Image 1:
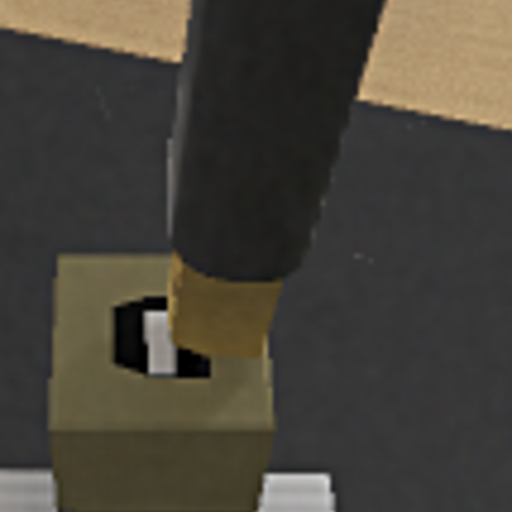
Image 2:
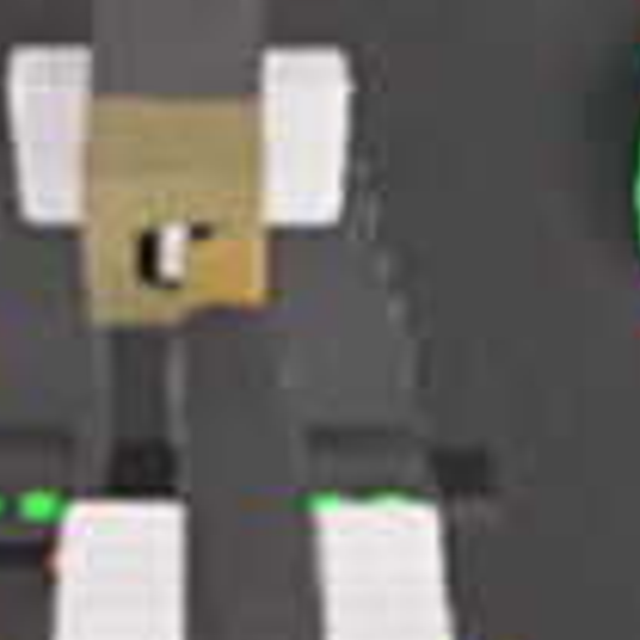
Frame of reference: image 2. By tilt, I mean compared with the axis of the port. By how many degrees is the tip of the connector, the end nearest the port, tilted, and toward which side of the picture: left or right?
4.0° to the left
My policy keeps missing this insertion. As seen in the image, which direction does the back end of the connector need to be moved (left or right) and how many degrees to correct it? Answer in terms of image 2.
Left, 4.0 degrees
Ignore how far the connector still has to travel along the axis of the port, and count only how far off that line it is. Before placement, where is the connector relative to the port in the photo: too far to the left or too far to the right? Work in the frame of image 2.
It's too far to the right.
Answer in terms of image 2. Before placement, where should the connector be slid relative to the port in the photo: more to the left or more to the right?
It should be slid more to the left.
